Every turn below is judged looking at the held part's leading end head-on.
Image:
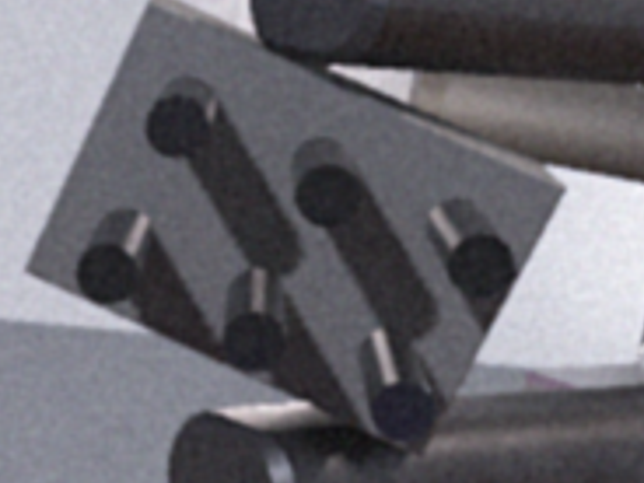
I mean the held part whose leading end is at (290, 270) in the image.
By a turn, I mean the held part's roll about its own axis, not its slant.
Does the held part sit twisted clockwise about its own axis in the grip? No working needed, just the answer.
yes

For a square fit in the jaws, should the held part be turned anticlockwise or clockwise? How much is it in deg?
anticlockwise, 16.3°
